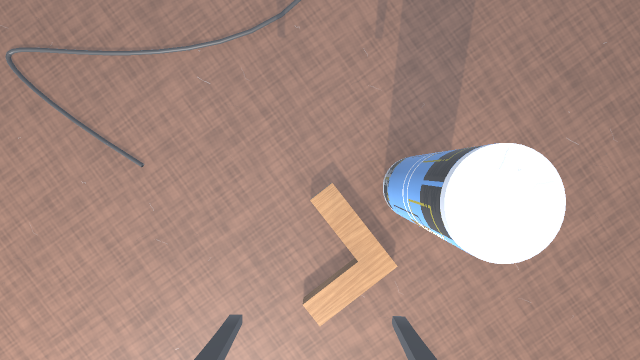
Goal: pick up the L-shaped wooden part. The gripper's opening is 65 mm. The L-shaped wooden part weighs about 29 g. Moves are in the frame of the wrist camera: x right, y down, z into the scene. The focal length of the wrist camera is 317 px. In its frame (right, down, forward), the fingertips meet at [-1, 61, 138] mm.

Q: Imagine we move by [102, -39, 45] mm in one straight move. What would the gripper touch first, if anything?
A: The can
